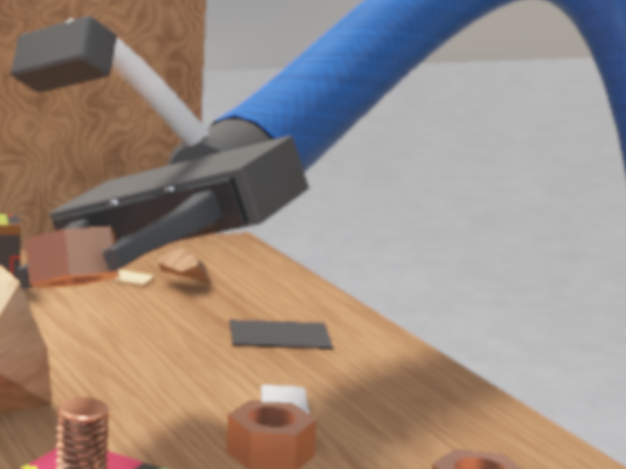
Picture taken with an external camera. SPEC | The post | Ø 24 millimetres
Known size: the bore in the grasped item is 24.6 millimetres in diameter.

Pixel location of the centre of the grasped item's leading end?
x=75, y=280

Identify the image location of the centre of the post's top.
x=83, y=406

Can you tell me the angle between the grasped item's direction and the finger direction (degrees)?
69

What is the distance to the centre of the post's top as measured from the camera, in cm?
62.4 cm

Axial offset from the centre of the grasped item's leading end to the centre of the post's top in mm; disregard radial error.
60 mm

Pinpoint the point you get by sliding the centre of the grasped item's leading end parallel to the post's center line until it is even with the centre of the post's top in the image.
x=73, y=405

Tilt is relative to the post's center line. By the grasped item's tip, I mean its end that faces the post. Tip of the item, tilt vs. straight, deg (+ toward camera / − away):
25°

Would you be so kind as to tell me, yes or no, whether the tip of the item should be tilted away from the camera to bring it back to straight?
Yes

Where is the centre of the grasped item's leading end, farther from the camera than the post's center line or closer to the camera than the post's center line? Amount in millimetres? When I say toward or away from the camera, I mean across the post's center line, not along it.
Unclear from this view: probably between 4 mm closer and 6 mm farther. A closer look or another angle would help.

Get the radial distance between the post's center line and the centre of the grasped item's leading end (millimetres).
5
